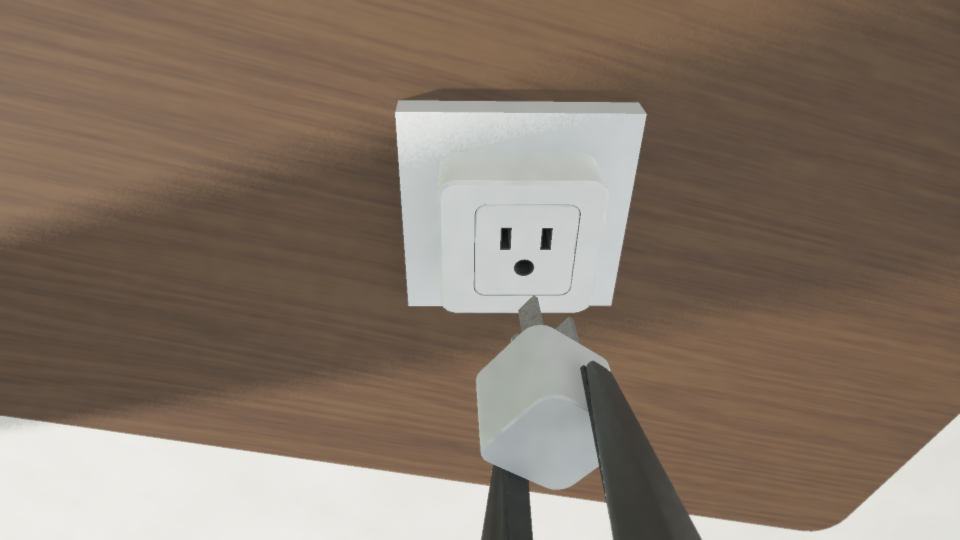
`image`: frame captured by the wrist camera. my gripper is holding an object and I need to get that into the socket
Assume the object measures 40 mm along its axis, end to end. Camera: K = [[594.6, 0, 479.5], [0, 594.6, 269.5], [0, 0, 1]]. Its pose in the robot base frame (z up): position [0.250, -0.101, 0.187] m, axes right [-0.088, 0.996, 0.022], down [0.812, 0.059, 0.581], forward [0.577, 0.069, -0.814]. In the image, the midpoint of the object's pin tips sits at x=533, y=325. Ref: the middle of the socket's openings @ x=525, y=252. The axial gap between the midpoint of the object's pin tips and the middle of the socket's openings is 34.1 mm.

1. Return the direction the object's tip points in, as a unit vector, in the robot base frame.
[-0.01, -0.03, -1.00]
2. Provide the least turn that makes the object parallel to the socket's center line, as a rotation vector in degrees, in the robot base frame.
[2, -1, 0]
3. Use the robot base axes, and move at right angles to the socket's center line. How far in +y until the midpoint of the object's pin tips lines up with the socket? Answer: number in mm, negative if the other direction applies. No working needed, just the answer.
+1
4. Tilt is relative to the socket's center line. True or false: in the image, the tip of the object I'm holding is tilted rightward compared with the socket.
False
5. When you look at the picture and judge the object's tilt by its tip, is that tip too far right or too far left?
The tip is too far left.
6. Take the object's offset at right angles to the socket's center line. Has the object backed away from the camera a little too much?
Yes
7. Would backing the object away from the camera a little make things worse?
Yes
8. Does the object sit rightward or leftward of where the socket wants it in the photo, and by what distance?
Leftward, 1 mm
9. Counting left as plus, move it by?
-1 mm
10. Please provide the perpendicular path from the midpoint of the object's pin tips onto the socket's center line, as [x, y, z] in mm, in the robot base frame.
[-1.0, 0.6, 0.0]
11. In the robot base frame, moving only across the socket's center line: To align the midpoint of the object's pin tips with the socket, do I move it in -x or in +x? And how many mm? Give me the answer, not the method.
1 mm -x
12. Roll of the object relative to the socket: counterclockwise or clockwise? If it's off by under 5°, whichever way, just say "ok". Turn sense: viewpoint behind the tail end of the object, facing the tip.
clockwise
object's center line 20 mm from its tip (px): x=543, y=379
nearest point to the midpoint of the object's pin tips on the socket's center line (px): x=535, y=322
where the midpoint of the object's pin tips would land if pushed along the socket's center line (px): x=522, y=255
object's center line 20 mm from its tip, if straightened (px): x=540, y=379
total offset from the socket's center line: 1 mm
